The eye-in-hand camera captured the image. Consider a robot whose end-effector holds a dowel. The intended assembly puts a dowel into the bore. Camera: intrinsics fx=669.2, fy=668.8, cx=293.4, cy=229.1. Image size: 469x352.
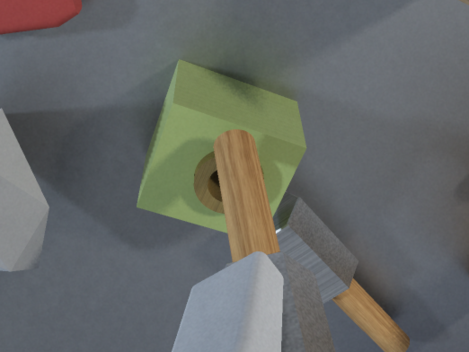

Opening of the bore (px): (229, 185)
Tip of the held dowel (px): (234, 145)
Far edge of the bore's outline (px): (229, 203)
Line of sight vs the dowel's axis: 41.8°
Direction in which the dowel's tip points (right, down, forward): [-0.19, -0.74, 0.64]
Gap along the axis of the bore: 0.004 m
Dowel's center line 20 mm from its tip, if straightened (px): (235, 185)
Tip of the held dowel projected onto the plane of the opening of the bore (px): (234, 139)
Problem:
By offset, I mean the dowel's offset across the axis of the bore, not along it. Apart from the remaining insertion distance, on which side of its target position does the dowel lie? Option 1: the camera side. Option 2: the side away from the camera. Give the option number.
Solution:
1
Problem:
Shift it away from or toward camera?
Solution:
Away
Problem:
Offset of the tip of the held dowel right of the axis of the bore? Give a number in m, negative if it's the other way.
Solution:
0.002
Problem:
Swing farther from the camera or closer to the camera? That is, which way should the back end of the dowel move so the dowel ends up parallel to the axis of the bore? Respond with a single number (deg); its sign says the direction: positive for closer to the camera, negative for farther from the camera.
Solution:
12.2
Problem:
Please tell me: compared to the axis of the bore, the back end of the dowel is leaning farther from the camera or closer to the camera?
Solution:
Farther
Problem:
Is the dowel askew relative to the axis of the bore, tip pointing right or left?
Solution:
Left
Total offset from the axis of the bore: 0.015 m
